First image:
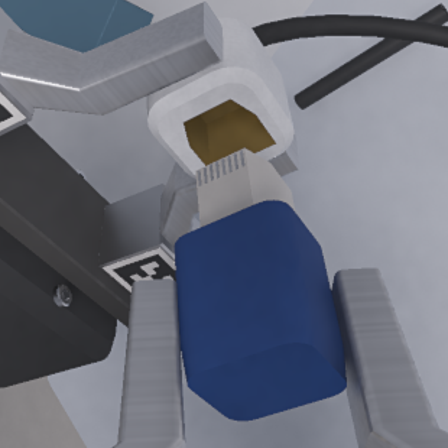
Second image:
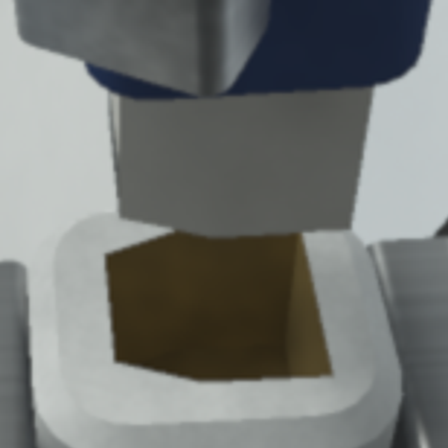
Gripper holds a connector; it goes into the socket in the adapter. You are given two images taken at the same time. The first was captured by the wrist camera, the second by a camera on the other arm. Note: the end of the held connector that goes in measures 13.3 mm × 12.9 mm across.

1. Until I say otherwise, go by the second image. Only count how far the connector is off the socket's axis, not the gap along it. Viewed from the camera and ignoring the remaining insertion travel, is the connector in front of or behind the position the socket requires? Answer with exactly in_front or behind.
behind
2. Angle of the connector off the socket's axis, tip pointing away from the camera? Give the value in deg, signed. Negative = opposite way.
0
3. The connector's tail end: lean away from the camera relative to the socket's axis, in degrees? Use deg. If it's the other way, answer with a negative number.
0
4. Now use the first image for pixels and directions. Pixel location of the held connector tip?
[238, 182]
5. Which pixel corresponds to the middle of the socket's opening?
[225, 135]
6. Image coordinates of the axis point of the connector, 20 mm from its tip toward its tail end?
[252, 279]
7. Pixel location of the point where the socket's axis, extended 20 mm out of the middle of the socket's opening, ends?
[236, 220]
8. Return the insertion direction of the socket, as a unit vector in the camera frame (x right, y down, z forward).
[-0.02, -0.76, 0.65]
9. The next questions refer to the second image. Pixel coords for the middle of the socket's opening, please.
[212, 301]
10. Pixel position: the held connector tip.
[222, 161]
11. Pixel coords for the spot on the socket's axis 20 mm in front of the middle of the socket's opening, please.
[227, 77]
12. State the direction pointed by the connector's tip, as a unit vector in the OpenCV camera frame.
[0.08, 0.68, 0.73]
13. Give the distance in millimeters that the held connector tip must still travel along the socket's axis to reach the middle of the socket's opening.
12.0 mm
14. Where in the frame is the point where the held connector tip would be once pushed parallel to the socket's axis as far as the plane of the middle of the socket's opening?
[213, 287]
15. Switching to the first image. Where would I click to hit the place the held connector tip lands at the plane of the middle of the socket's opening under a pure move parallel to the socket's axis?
[232, 133]
